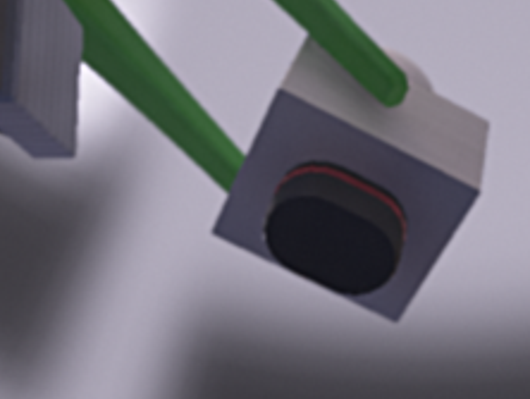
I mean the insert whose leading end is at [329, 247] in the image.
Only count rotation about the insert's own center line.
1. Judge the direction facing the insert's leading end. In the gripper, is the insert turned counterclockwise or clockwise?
Clockwise
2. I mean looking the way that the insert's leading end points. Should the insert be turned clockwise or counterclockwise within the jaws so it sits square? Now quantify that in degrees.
Clockwise, 3°
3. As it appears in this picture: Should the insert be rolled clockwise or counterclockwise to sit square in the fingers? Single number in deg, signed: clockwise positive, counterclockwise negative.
-3
